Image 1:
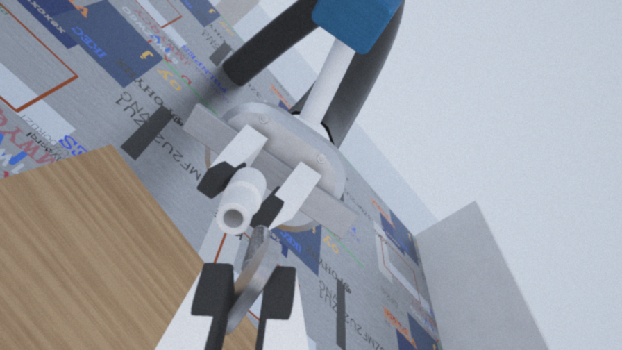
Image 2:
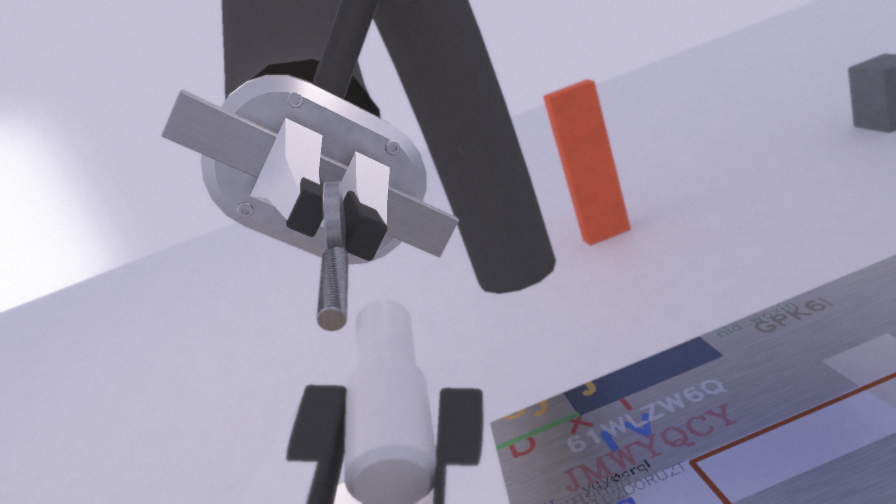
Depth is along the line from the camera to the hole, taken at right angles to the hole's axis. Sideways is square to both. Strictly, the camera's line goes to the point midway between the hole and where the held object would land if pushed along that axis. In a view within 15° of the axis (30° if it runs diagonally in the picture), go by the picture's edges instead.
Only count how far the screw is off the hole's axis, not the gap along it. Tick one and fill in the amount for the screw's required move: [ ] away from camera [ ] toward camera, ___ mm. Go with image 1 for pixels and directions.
Toward camera, 1.4 mm

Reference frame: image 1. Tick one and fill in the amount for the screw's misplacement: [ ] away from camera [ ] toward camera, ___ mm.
Away from camera, 1.4 mm

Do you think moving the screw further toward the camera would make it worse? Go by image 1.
No

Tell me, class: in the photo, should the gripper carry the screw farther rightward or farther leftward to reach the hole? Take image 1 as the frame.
It should carry it farther leftward.
